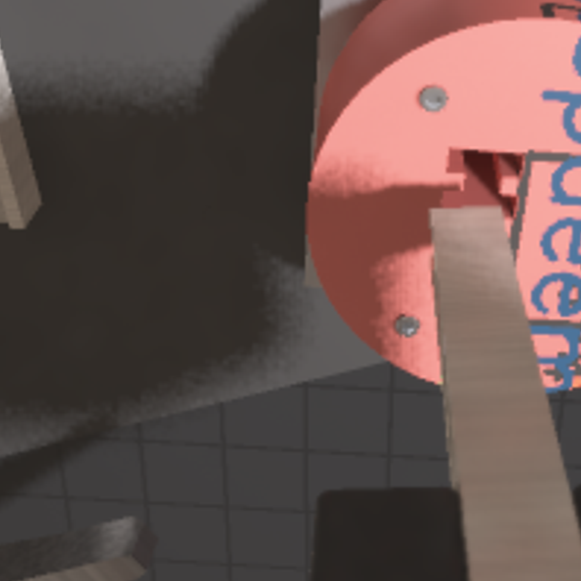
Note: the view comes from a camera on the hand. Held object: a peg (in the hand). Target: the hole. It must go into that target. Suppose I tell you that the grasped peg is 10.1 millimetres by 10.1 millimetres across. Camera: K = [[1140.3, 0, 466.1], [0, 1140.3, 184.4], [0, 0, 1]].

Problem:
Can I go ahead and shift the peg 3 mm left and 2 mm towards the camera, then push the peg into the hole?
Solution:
No. That move goes the wrong way. Tilt the peg's tail end 5 degrees away from the camera, pivoting on its leading end. Turn it 6 degrees clockwise, as seen from its tail end. Shift the peg 3 mm right and 2 mm towards the camera. Then guide it straight in.
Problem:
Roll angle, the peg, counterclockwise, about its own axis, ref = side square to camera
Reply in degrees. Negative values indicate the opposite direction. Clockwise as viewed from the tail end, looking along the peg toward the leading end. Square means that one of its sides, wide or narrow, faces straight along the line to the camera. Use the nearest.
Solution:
-9
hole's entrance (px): (482, 184)
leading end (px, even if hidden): (465, 237)
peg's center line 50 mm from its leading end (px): (500, 453)
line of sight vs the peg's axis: 27 degrees
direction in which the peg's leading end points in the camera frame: [-0.08, -0.41, 0.91]
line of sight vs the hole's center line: 29 degrees
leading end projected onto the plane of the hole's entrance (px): (461, 198)
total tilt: 5 degrees
